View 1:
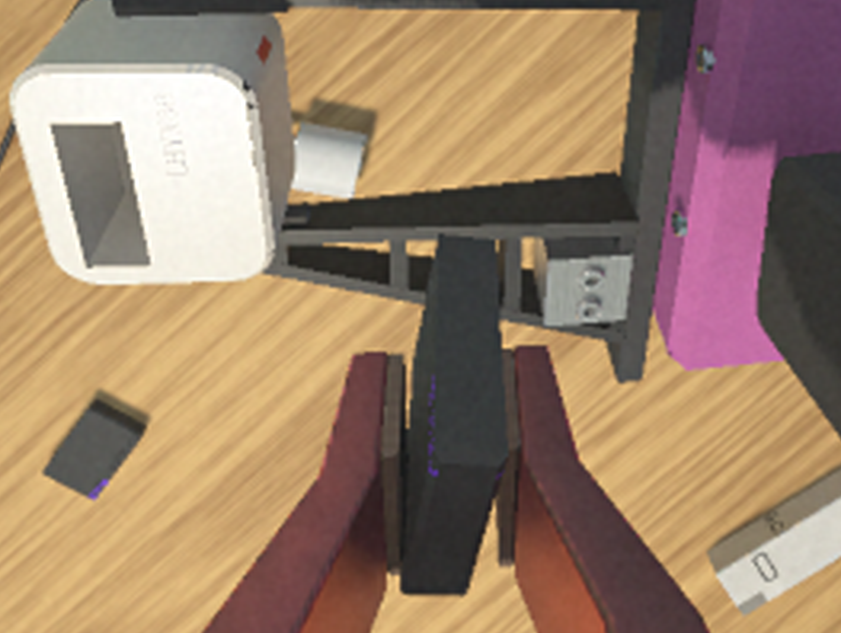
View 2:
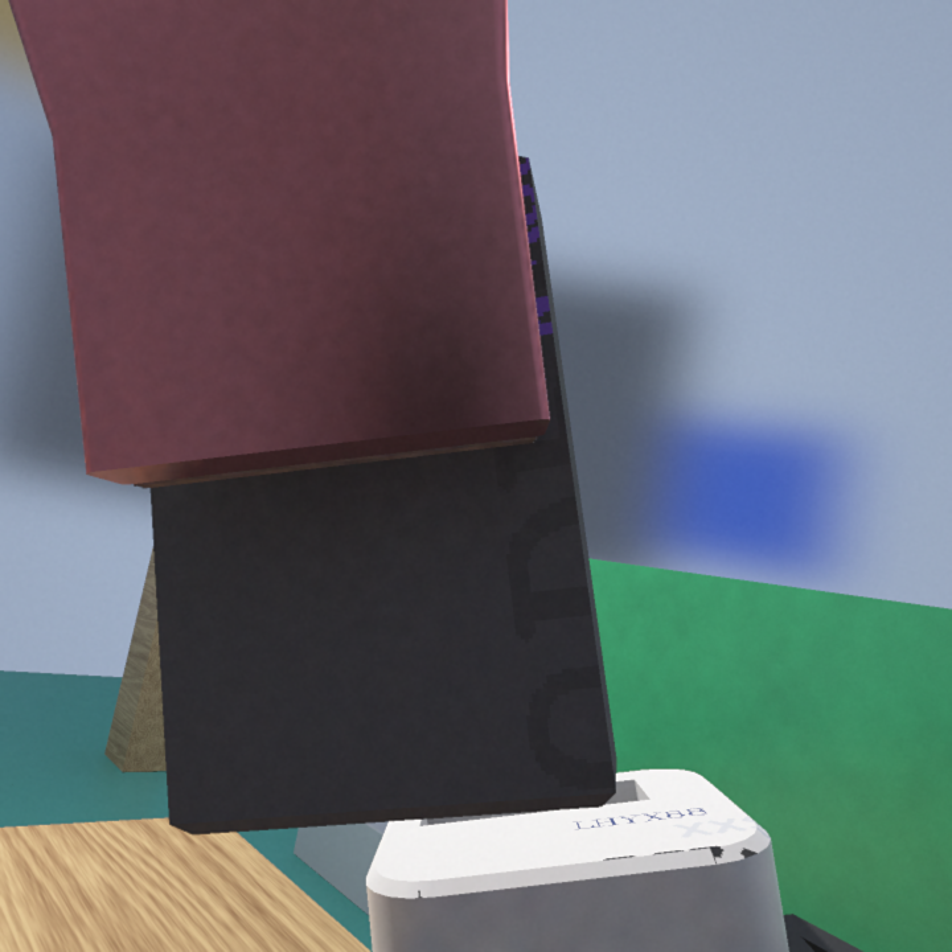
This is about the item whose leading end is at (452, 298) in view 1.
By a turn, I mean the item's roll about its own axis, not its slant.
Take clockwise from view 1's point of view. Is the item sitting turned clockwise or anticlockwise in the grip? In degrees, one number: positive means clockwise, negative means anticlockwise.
9.6

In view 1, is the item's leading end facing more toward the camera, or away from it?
away
